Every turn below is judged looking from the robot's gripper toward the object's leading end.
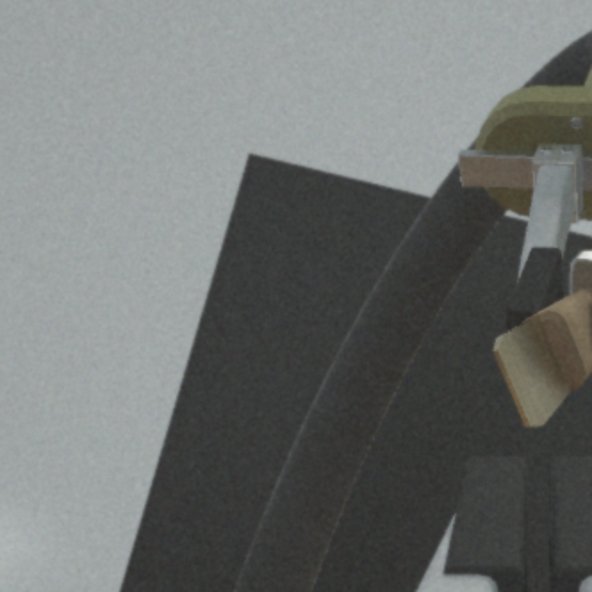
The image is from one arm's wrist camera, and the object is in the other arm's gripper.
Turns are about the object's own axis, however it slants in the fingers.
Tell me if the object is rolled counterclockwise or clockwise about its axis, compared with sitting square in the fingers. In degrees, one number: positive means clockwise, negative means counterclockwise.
+26
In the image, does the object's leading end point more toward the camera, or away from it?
toward
